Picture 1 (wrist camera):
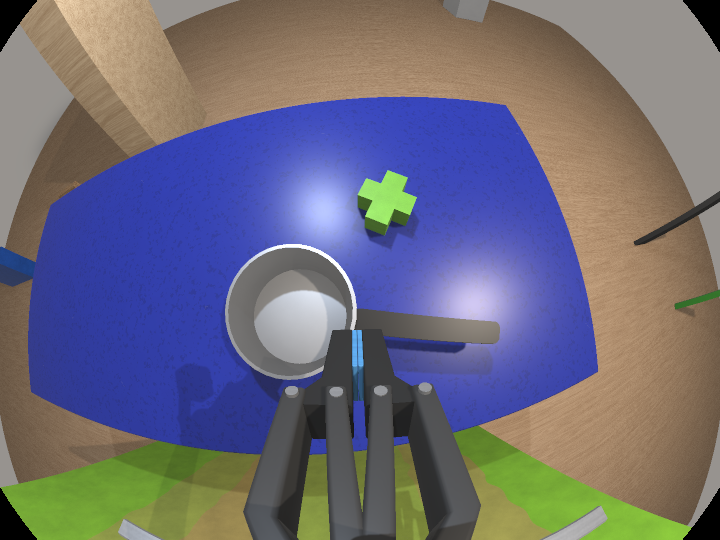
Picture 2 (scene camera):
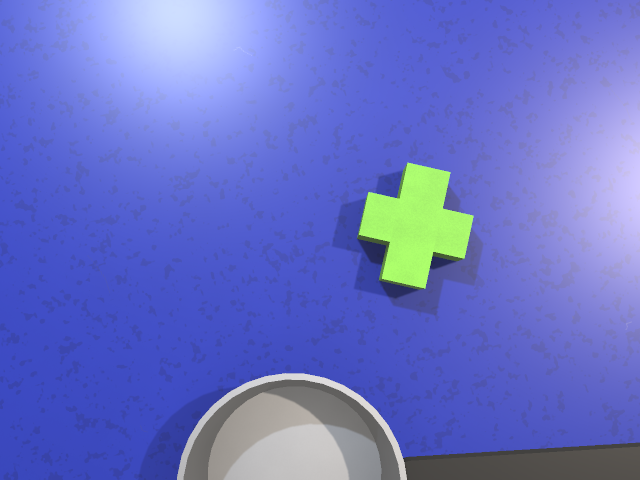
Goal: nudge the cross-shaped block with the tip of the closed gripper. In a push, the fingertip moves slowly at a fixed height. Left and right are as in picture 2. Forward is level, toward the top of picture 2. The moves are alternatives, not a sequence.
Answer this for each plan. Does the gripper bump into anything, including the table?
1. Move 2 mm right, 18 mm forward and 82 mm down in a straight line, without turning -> No.
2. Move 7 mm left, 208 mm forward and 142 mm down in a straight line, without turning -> Yes.
